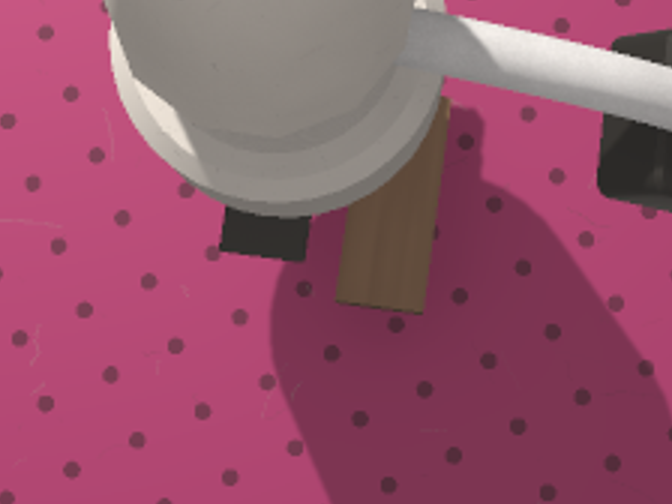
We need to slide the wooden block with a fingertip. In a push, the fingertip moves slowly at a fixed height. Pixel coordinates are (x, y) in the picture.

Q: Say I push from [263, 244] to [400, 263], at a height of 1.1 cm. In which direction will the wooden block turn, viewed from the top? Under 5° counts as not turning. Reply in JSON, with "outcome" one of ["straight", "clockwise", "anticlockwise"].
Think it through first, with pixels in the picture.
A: In the picture, it goes mostly right.
The center of mass is at [394, 201].
The push's line passes below the center of mass.
Pushing right, below the center of mass, turns it counterclockwise.
Answer: {"outcome": "anticlockwise"}
